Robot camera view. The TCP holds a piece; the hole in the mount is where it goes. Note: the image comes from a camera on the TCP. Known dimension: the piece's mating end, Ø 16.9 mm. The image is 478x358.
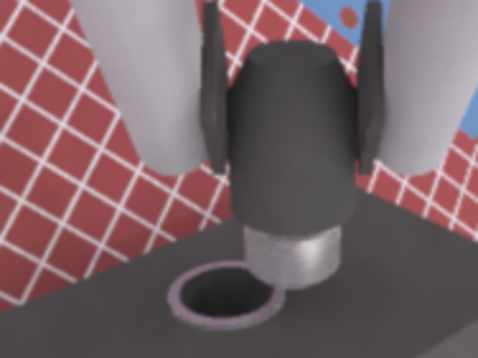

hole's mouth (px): (226, 291)
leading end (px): (292, 271)
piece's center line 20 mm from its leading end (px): (292, 173)
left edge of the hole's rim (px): (178, 294)
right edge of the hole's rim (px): (274, 288)
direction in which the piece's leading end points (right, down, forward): [0.00, 0.84, 0.54]
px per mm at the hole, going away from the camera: 3.0
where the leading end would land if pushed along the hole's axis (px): (293, 290)

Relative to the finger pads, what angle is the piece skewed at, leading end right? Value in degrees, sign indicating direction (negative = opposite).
0

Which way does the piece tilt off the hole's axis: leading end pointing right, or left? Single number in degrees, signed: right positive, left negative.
-1

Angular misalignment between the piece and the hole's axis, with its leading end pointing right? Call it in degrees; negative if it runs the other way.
-1

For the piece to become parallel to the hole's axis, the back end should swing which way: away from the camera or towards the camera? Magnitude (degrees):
2° away
